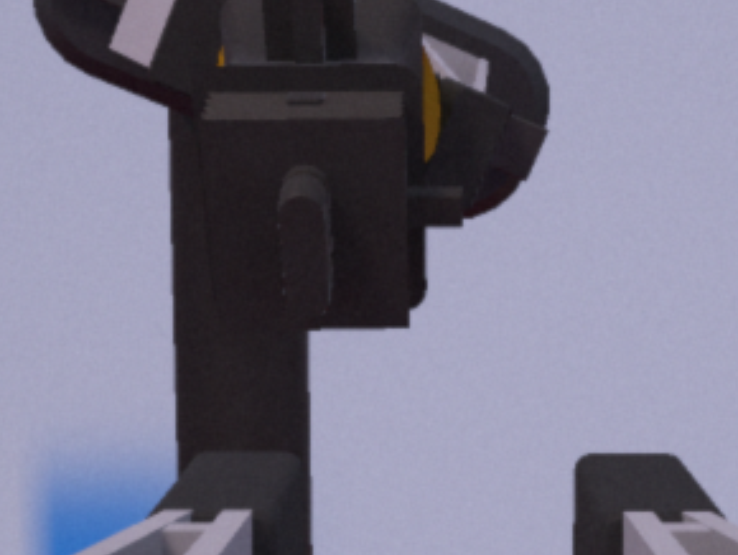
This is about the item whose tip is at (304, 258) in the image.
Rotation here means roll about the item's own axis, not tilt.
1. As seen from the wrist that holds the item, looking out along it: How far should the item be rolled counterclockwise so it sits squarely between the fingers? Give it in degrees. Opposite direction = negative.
25

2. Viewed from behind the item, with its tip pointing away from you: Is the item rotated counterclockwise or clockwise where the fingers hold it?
Clockwise

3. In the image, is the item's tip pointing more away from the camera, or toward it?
Toward
